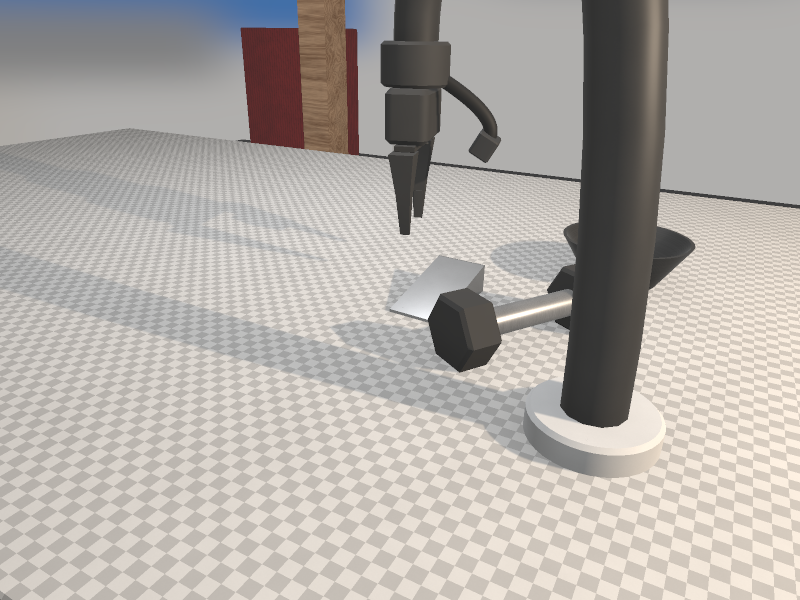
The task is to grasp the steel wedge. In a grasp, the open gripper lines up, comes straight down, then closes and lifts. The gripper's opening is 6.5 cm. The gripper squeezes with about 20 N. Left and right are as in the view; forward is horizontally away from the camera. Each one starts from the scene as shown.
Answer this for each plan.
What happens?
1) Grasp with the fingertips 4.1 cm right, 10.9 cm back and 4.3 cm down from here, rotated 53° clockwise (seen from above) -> It slips out of the fingers as they lift.
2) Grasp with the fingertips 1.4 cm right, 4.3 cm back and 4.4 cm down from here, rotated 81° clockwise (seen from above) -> A finger hits the steel wedge on the way in.
